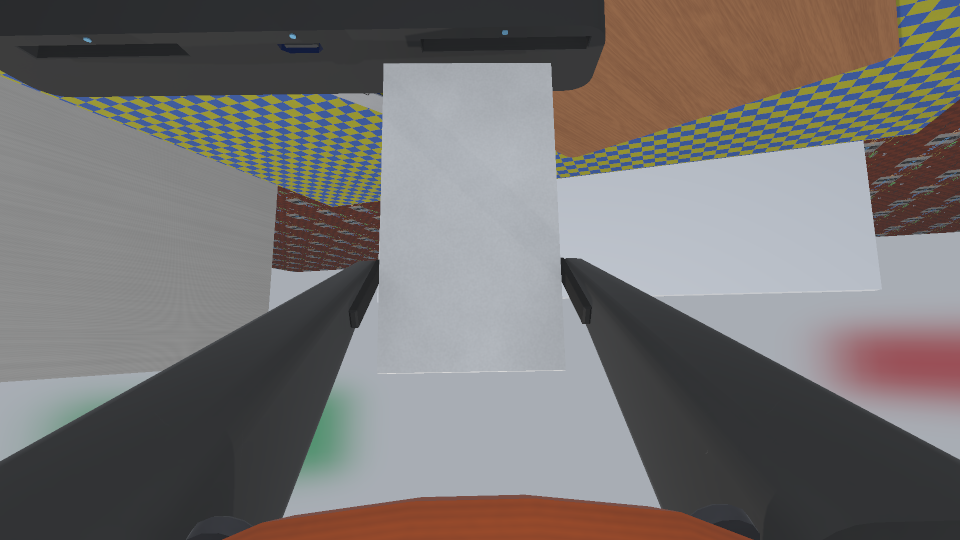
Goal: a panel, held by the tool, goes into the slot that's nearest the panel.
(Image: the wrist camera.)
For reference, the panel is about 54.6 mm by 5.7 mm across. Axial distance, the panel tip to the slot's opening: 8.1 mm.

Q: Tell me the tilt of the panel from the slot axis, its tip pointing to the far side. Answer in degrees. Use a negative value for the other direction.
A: 1.4
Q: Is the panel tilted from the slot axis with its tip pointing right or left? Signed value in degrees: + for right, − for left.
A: -1.3
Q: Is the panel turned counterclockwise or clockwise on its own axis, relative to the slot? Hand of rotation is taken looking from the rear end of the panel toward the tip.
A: clockwise
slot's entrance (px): [504, 44]
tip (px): [467, 68]
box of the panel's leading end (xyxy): [383, 62, 551, 73]
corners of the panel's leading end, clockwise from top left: [383, 62], [551, 62], [548, 72], [386, 73]
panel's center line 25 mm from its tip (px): [468, 138]
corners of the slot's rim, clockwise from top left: [420, 39], [590, 36], [586, 49], [423, 52]
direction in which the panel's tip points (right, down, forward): [-0.02, -0.99, 0.17]
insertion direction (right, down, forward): [0.01, -0.99, 0.14]
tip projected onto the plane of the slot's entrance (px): [467, 45]
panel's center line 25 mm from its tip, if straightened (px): [467, 139]
